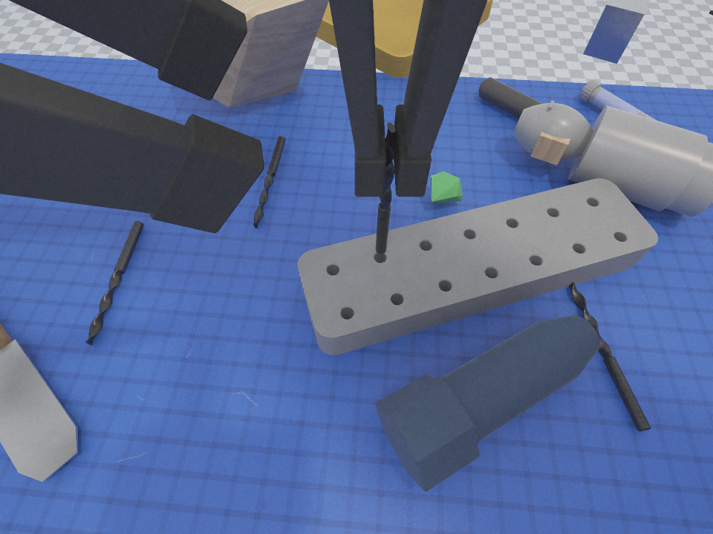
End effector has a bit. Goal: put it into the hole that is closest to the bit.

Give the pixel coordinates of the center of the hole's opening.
(380, 257)
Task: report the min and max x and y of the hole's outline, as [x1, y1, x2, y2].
[374, 252, 386, 262]
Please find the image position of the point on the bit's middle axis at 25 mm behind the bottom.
(384, 208)
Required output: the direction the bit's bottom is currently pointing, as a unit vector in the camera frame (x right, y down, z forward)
[0.00, 0.53, 0.85]
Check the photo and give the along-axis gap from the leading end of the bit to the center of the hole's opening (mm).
3.3
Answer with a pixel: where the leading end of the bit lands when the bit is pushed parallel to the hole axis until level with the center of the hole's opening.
(380, 254)
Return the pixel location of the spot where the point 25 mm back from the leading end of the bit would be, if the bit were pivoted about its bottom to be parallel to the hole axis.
(384, 208)
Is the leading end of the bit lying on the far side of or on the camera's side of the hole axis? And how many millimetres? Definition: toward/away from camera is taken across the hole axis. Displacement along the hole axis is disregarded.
1.3 mm to the far side
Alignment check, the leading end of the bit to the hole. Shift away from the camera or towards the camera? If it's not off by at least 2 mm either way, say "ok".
ok
